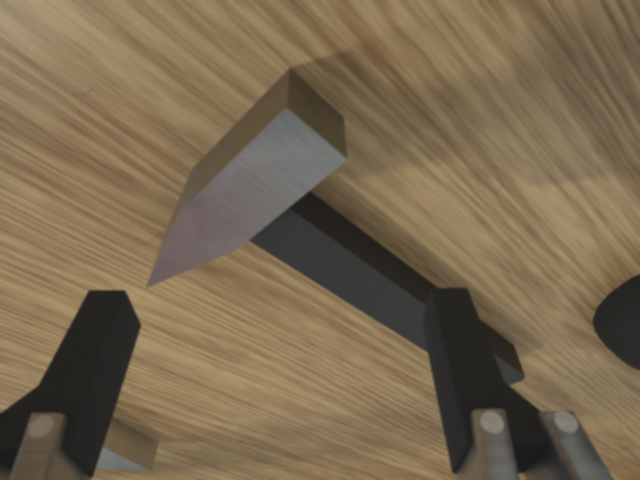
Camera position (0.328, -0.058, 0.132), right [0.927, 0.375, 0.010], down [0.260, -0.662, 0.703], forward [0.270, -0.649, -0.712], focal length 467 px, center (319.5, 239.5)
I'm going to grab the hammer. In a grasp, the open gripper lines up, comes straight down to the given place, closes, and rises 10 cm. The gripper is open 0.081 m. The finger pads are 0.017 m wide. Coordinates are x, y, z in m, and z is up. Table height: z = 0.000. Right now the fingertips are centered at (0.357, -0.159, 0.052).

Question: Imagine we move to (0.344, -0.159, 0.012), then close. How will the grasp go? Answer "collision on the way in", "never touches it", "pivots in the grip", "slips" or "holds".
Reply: holds

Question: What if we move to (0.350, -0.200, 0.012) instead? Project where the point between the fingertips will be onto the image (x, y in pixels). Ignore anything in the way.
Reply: (234, 279)

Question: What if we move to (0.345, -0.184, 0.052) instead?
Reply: (216, 345)

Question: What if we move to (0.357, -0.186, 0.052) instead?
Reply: (252, 358)

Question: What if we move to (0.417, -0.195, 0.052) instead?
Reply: (403, 401)
